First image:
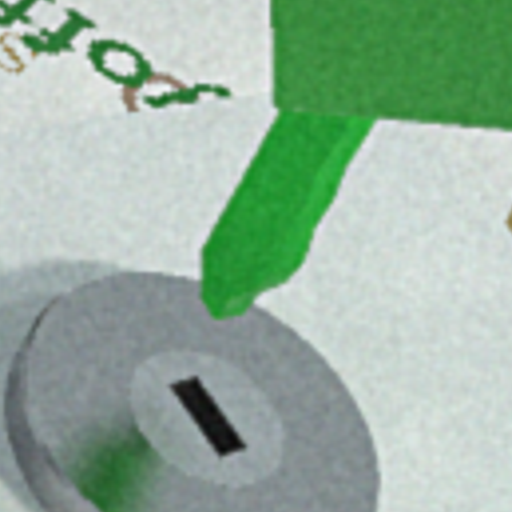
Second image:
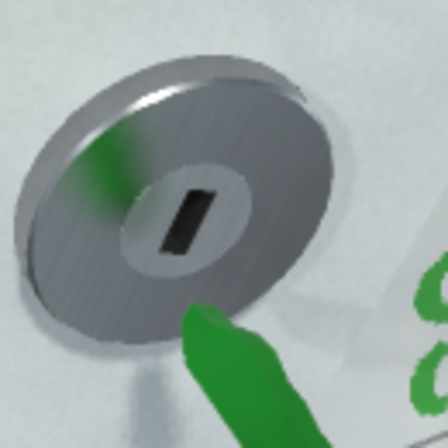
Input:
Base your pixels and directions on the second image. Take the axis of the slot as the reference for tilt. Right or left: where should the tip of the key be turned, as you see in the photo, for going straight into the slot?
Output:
right

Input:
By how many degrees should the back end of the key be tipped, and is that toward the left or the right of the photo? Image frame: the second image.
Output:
3°, toward the left.

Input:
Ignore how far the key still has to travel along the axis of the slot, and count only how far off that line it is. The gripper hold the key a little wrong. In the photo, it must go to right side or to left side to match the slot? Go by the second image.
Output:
Right side

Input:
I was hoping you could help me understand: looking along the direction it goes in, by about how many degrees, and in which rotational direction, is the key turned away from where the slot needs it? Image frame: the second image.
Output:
5° clockwise

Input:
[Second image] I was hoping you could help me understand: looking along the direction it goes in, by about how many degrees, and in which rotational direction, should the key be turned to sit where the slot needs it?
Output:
5° counterclockwise

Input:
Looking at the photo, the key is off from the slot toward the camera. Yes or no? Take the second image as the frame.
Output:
No

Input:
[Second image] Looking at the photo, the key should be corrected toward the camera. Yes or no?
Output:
Yes

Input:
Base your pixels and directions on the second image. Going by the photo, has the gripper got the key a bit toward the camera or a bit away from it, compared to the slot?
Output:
A bit away from the camera, 2.5 mm.

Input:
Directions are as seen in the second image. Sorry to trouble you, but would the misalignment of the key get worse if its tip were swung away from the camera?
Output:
No
